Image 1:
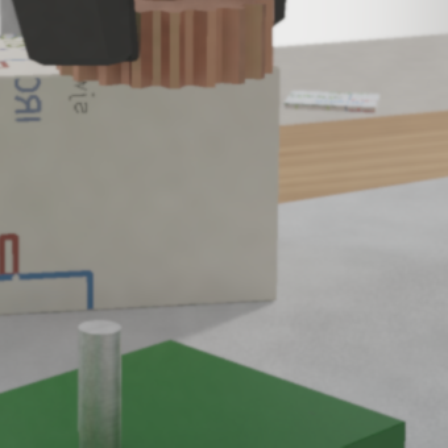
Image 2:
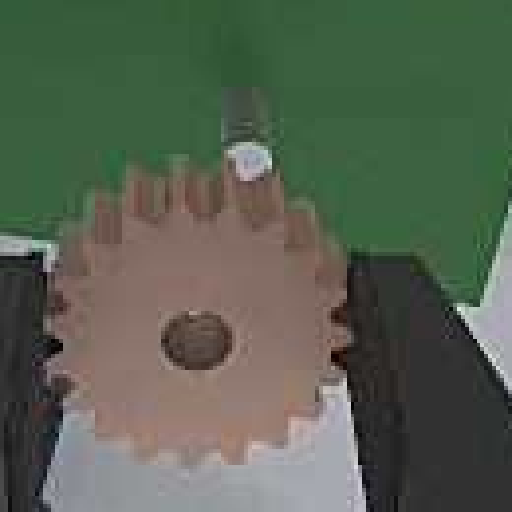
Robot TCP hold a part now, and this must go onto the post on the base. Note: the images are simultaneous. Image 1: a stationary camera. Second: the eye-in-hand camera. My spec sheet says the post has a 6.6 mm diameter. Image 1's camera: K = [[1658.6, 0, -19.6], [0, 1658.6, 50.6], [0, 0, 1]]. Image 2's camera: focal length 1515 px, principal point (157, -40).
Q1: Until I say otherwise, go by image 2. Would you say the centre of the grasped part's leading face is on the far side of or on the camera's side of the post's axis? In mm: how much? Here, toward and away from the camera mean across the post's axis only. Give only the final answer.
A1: Camera's side, 6.7 mm
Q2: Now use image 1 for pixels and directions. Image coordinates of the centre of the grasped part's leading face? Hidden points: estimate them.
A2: (163, 69)
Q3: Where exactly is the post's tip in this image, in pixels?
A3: (99, 327)
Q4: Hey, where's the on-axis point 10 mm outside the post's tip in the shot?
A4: (99, 263)
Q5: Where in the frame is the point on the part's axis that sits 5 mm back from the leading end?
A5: (163, 36)
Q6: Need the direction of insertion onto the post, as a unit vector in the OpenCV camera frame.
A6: [0.01, 0.99, 0.16]
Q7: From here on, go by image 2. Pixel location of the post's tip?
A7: (247, 163)
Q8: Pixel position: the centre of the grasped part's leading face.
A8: (194, 283)
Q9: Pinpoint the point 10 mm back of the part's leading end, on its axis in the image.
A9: (197, 336)
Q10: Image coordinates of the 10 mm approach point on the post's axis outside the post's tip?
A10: (252, 199)
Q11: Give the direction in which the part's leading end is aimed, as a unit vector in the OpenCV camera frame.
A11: [0.00, -0.35, 0.94]
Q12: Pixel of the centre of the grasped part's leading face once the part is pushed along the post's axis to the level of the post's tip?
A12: (188, 123)
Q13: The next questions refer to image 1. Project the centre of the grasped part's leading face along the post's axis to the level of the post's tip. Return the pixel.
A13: (162, 321)
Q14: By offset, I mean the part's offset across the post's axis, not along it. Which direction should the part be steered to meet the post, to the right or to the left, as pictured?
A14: It should be steered to the left.
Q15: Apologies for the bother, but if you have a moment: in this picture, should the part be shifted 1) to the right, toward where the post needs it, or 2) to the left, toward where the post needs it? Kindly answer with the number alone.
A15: 2
